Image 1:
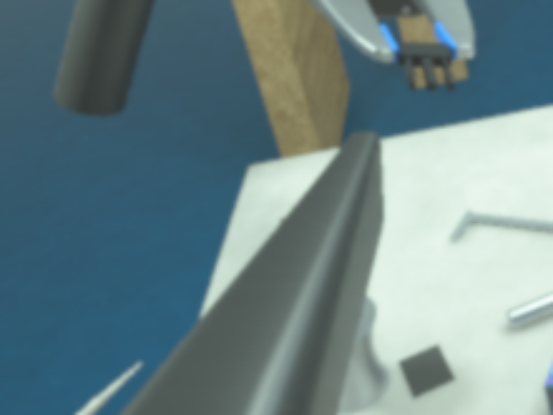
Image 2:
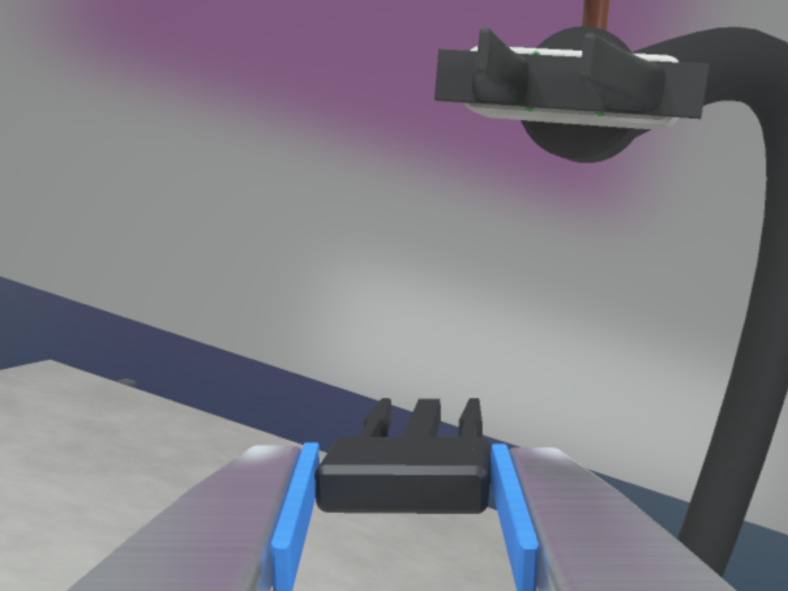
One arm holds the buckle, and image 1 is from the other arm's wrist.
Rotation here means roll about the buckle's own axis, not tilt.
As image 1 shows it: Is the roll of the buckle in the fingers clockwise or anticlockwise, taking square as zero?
Clockwise
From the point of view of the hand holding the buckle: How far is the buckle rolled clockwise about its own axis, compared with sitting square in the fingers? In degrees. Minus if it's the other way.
-2
